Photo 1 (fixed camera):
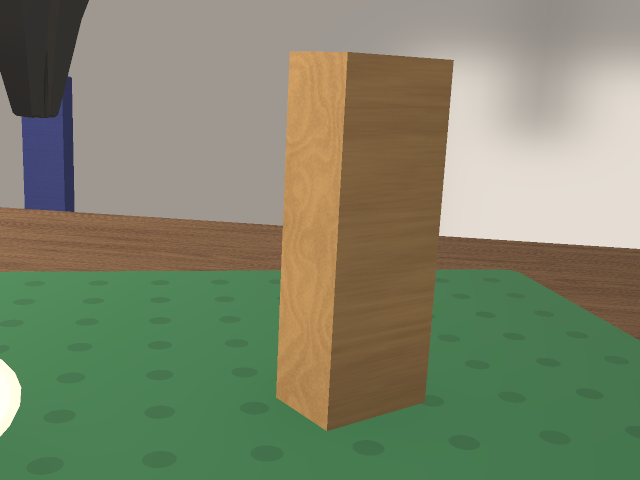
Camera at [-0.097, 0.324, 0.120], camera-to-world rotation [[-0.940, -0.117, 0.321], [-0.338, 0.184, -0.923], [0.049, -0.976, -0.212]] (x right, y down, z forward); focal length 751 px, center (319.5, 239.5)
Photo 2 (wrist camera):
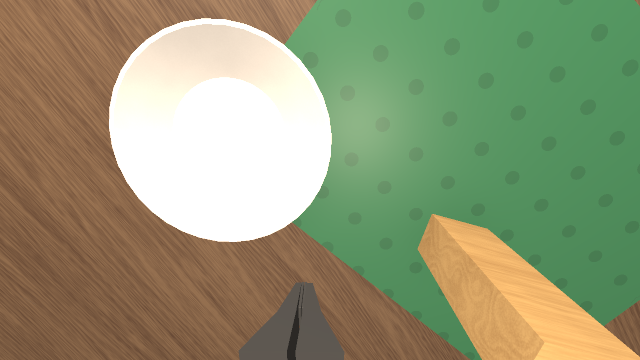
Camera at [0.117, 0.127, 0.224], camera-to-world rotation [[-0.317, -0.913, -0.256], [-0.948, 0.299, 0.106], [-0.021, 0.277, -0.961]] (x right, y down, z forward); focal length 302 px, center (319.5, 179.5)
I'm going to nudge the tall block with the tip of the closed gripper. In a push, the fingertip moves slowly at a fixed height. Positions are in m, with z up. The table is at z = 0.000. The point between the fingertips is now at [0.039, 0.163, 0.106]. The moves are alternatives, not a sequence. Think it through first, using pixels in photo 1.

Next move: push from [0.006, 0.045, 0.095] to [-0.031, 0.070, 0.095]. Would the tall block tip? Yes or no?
Center of mass: [360, 236]
Path: [309, 142] to [383, 155]
The push is 0.095 m up, and the edge of the base is 0.016 m past the center of mass.
Tipping takes table friction over about 0.2, and most tables have more.
Answer: Yes

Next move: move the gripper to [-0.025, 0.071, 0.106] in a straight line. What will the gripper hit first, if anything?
Path of the gripper's tip: [35, 116] to [370, 120]
Height above the table: 0.106 m to 0.106 m
After 0.082 m, a finger hits the tall block at [337, 51].
Answer: The tall block

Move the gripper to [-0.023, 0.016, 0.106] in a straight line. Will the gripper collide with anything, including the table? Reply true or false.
Path of the gripper's tip: [35, 116] to [401, 114]
Height above the table: 0.106 m to 0.106 m
After 0.084 m, a finger hits the tall block at [305, 51].
Answer: true

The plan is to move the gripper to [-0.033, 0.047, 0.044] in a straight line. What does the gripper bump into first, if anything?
Path of the gripper's tip: [35, 116] to [395, 280]
Height above the table: 0.106 m to 0.044 m
After 0.067 m, the body of the gripper hits the tall block at [351, 55].
Answer: The tall block
